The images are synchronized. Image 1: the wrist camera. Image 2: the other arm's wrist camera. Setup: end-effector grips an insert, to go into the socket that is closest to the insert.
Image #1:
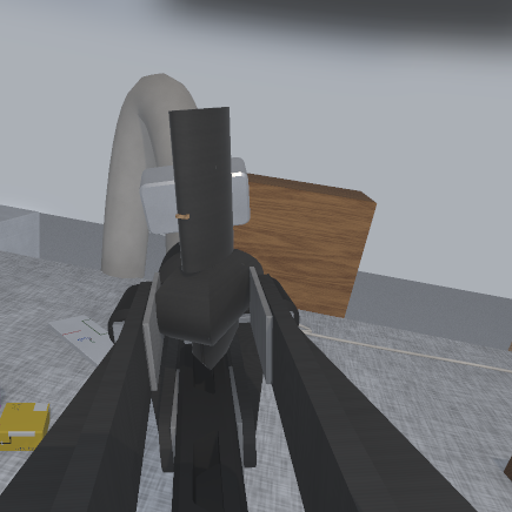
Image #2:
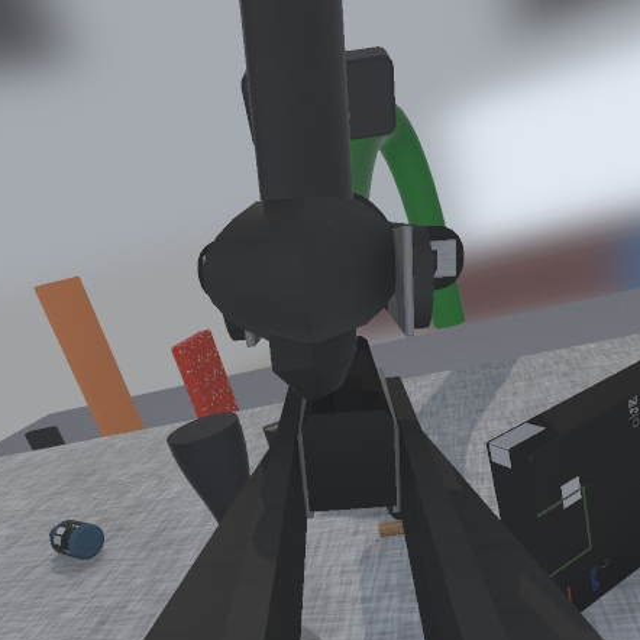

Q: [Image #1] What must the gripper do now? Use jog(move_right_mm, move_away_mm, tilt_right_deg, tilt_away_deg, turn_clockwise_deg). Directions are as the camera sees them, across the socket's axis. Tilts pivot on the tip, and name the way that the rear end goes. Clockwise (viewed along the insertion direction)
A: jog(-4.6, -4.5, 0, 0, -28)
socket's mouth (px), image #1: (203, 369)
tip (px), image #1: (215, 359)
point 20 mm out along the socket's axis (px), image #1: (199, 321)
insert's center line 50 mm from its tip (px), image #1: (207, 229)
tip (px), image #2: (326, 391)
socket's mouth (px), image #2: (346, 389)
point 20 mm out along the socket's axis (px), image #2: (340, 303)
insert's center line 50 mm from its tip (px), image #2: (306, 148)
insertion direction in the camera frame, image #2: [0.06, 0.95, 0.31]
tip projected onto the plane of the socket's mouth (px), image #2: (326, 395)
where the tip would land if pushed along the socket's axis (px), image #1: (215, 362)
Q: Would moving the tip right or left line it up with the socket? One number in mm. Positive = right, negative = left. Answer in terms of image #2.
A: 4.7
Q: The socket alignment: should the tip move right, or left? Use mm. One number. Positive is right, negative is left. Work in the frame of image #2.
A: 4.7
